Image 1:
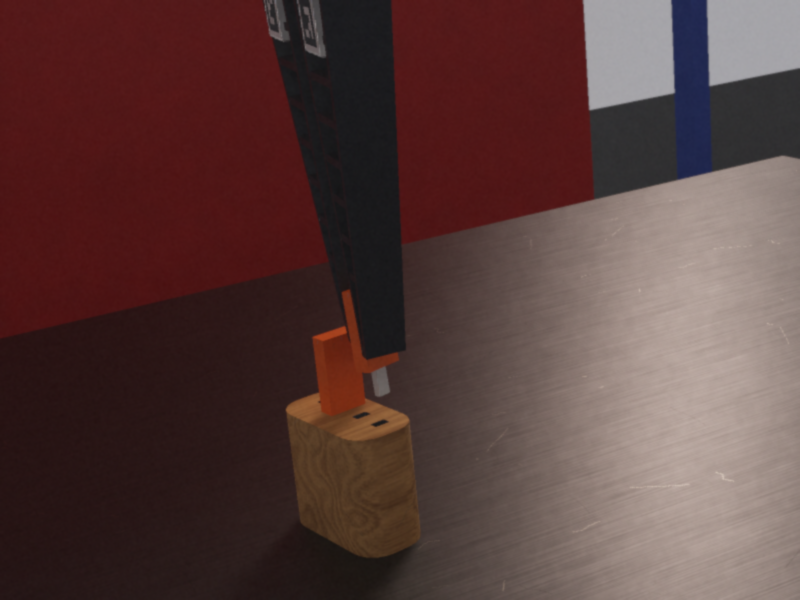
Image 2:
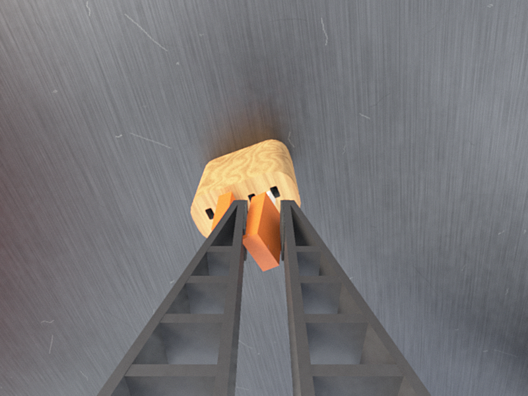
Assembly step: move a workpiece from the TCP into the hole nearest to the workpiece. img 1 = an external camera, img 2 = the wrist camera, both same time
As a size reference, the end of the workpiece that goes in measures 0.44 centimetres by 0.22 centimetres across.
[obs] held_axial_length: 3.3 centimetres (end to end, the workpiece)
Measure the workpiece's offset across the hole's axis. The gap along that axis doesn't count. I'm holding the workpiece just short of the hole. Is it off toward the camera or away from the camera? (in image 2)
It's off toward the camera.

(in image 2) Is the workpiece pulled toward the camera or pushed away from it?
pulled

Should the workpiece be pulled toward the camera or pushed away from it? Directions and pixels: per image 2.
pushed

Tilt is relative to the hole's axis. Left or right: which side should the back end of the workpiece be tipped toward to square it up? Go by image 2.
Right

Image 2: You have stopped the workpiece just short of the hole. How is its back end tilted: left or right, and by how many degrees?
Left, 6.6°

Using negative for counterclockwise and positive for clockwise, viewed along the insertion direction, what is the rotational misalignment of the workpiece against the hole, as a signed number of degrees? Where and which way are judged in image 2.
-9.6°

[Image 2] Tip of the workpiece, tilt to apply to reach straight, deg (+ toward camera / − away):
-2.0°

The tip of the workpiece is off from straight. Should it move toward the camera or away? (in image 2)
away

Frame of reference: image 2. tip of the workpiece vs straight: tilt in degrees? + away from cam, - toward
-2.0°

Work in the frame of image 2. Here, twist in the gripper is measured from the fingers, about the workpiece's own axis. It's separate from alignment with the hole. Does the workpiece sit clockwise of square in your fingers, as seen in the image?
No

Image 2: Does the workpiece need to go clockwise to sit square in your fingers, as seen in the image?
Yes

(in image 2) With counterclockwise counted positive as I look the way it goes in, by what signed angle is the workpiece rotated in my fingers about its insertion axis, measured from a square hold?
30.2°

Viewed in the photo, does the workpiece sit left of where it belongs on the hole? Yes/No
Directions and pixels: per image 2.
Yes

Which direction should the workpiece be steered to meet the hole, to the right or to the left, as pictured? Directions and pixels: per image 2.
It should be steered to the right.

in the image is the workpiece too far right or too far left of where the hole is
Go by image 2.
too far left
